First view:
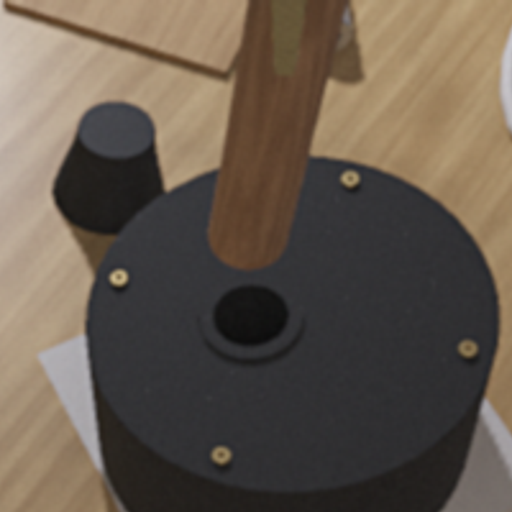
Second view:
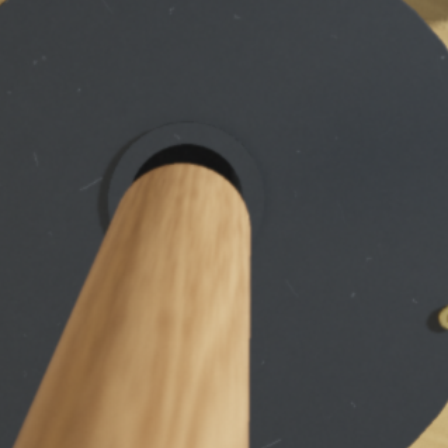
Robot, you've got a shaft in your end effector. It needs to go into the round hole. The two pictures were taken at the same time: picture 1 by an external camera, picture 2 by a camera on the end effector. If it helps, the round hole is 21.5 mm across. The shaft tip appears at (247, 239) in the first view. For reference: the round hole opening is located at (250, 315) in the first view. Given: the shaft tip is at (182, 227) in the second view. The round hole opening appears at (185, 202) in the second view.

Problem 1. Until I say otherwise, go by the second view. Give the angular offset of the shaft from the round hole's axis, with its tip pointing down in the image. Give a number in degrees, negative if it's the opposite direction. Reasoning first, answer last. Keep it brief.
Tip at (182, 227)
50 mm back along its center line: (156, 348)
If it were straight, that would be at (193, 303)
The difference has a component of 46.1 px down in the image
At about 8.62 px/mm, that's 46.1 / 8.62 = 5.3 mm
Its tail end leans asin(5.3 / 50) = 6° that way, so its tip points up in the image
So: -6
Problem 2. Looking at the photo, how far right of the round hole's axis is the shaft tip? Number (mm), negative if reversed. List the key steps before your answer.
Tip at (182, 227), round hole at (185, 202)
Gap along the axis ≈ 37.0 mm
Pushed straight in, it lands at (177, 194)
Its miss has a component of 8.6 px left
Scale that way ≈ 5.35 px/mm
Offset = 8.6 / 5.35 = 1.6 mm
So: -1.6
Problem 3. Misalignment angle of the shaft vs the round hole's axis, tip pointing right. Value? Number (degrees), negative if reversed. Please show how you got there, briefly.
Tip at (182, 227)
50 mm back along its center line: (156, 348)
If it were straight, that would be at (193, 303)
The difference has a component of 35.6 px left
At about 8.89 px/mm, that's 35.6 / 8.89 = 4.0 mm
Its tail end leans asin(4.0 / 50) = 5° that way, so its tip points right
So: 5
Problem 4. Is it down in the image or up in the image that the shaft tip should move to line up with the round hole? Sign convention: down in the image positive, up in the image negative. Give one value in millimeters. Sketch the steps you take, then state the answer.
Tip at (182, 227), round hole at (185, 202)
Gap along the axis ≈ 37.0 mm
Pushed straight in, it lands at (177, 194)
Its miss has a component of 7.6 px up in the image
Scale that way ≈ 5.37 px/mm
Offset = 7.6 / 5.37 = 1.4 mm
So: 1.4
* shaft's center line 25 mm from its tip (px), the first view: (258, 185)
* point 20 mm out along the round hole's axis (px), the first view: (252, 273)
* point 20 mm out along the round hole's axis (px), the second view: (189, 219)
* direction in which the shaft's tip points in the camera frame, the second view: [0.12, -0.40, 0.91]
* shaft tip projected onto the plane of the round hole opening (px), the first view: (244, 319)
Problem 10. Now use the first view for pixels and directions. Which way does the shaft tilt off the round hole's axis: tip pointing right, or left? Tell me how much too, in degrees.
6° left
